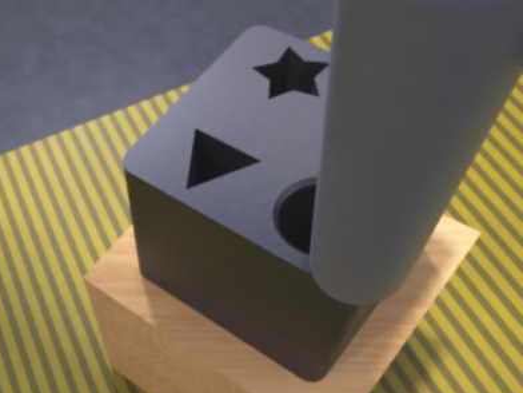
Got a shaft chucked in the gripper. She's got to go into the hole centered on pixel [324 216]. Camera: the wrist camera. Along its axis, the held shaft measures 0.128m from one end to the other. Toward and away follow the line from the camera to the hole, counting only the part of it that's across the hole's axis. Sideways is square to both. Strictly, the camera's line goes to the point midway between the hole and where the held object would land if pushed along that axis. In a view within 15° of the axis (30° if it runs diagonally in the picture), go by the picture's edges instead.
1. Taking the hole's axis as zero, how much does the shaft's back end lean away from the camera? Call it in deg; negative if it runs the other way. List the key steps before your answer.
If it were straight, the shaft would be seen about 35° from end-on
It's seen about 21° from end-on
Its back end leans 35 - 21 = 14° nearer to the camera, so its bottom points further from the camera
So: -14
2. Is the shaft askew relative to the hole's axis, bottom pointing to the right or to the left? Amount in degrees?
right, 3°
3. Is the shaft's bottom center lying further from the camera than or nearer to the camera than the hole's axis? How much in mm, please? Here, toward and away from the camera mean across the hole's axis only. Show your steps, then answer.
Bottom at (359, 259), hole at (324, 216)
Gap along the axis ≈ 3.7 mm
Pushed straight in, it lands at (356, 265)
Its miss has a component of 39.2 px nearer to the camera
Scale that way ≈ 2.47 px/mm
Offset = 39.2 / 2.47 = 15.9 mm
So: nearer, 15.9 mm
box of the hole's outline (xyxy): [278, 180, 371, 253]
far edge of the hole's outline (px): (337, 182)
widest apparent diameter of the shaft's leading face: 102 px
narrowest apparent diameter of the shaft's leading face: 88 px
